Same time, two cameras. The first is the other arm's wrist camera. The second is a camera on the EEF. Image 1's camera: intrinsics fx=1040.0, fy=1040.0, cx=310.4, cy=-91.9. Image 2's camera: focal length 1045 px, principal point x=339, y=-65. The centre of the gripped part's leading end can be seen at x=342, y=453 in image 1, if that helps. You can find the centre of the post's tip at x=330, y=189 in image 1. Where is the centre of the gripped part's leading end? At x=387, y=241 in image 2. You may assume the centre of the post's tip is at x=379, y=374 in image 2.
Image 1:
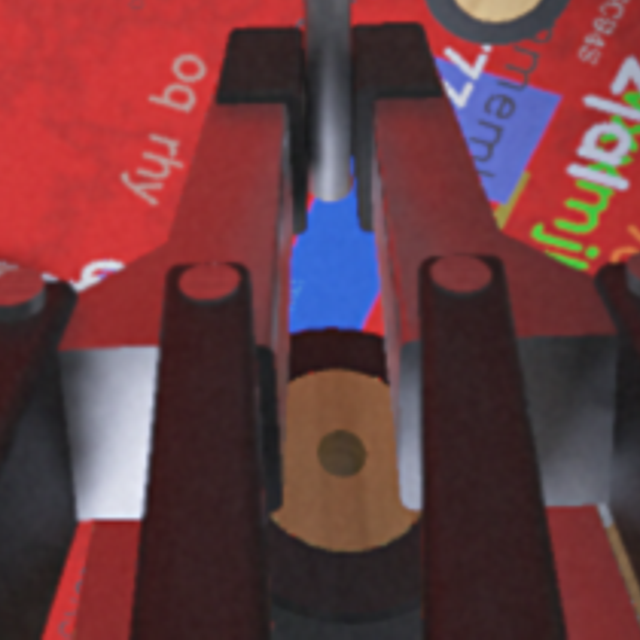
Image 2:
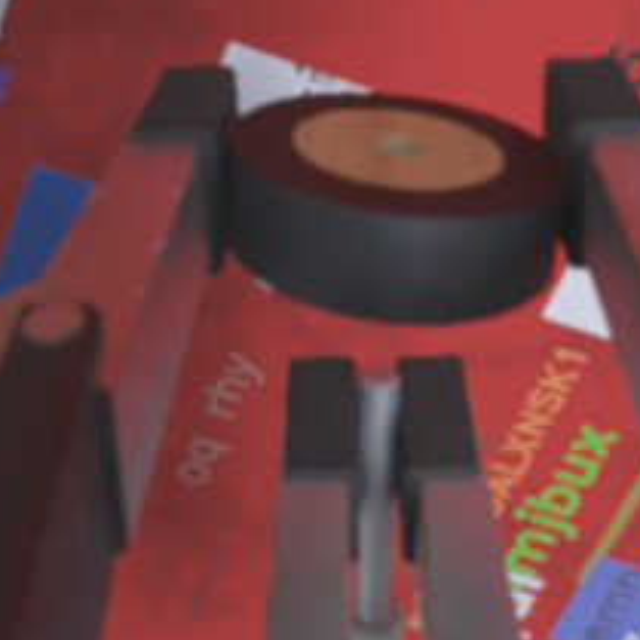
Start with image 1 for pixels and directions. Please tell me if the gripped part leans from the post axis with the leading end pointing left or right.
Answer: right
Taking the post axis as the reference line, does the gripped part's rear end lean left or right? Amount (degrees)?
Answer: left, 5 degrees
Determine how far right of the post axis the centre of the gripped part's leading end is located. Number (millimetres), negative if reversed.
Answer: 1
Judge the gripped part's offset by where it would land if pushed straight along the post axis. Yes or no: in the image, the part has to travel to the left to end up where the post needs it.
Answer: Yes
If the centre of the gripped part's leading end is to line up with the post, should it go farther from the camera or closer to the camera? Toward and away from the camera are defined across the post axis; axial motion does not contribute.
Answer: farther
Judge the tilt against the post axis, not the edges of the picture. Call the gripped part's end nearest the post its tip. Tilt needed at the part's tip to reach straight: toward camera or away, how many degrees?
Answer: Away, 4°
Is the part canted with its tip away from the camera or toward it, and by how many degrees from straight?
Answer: Tip toward the camera, 4°
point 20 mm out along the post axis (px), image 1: x=332, y=299
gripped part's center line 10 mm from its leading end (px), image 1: x=336, y=497
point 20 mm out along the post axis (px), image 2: x=382, y=244
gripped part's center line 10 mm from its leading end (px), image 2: x=396, y=161
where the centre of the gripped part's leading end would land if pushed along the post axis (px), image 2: x=381, y=457
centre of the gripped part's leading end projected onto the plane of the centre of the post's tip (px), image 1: x=339, y=288
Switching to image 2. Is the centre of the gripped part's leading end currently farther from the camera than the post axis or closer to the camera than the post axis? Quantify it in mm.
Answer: closer, 16 mm
